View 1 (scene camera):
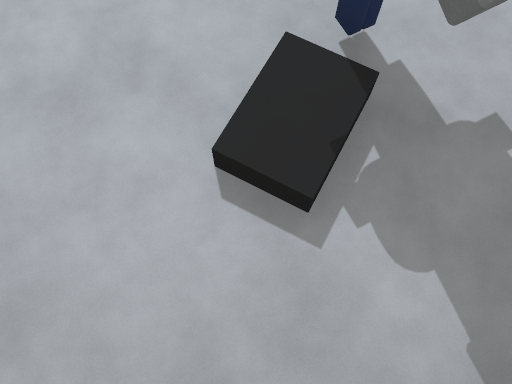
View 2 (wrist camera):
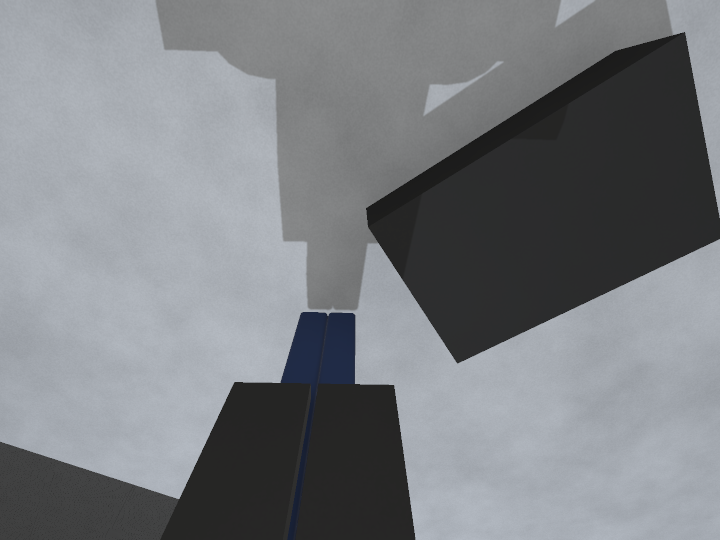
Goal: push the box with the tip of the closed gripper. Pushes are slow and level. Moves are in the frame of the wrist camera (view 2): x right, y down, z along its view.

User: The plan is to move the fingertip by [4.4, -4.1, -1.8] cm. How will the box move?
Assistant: It slides, and turns clockwise by about 15° (seen from above).

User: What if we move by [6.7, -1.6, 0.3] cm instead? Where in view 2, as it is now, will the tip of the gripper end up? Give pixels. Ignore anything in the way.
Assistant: [482, 292]

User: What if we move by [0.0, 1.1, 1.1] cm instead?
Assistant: [330, 349]

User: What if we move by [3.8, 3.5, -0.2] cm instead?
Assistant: [418, 413]

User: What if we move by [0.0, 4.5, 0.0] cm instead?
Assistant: [328, 435]
